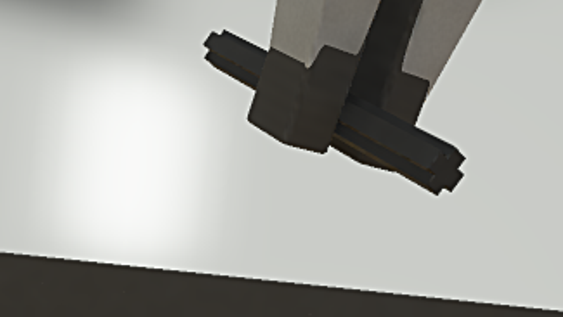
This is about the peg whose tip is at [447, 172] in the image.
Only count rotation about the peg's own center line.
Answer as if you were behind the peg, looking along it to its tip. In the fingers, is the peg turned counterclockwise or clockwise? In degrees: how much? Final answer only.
Counterclockwise, 22°
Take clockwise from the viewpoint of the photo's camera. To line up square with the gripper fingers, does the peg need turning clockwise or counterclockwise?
Counterclockwise
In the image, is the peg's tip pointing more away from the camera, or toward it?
Toward
